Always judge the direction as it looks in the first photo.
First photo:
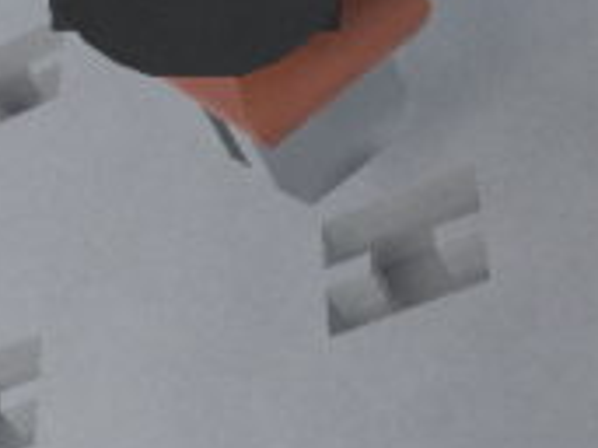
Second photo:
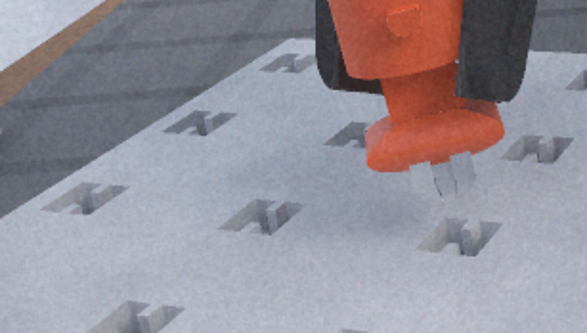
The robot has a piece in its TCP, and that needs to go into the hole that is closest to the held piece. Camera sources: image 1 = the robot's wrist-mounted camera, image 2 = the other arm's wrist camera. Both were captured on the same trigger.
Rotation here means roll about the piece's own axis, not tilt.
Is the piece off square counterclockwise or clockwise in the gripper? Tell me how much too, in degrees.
31.5° counterclockwise
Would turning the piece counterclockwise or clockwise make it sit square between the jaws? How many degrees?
31.5° clockwise
